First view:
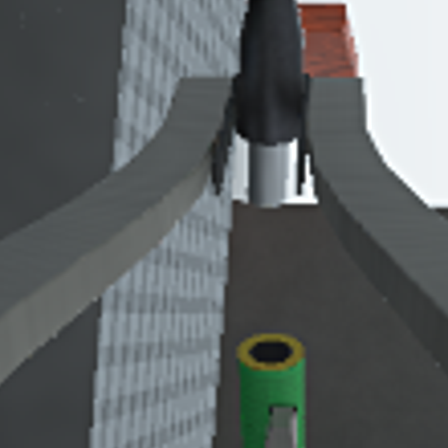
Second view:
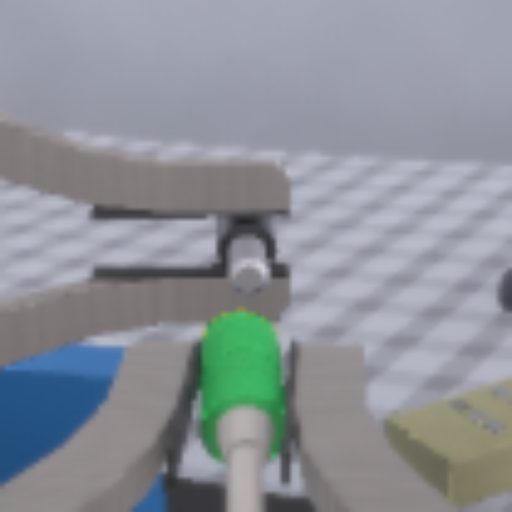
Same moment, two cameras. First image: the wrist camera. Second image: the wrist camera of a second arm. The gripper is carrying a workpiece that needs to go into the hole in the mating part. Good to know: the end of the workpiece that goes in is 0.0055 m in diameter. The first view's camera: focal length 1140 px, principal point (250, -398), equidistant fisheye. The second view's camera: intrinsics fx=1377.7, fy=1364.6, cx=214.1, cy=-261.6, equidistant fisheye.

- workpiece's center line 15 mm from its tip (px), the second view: (246, 241)
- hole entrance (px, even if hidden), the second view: (239, 346)
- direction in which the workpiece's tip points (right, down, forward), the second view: [0.00, -0.01, -1.00]
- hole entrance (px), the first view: (270, 352)
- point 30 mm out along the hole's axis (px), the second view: (234, 266)
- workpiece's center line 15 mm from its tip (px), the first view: (269, 105)
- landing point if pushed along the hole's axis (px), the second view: (255, 348)
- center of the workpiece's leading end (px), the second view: (249, 279)
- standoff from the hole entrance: 25 mm

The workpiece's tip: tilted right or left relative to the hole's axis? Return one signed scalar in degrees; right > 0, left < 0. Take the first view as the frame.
-2
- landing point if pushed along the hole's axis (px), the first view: (269, 344)
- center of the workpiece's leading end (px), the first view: (267, 201)
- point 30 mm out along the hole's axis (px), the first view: (267, 178)
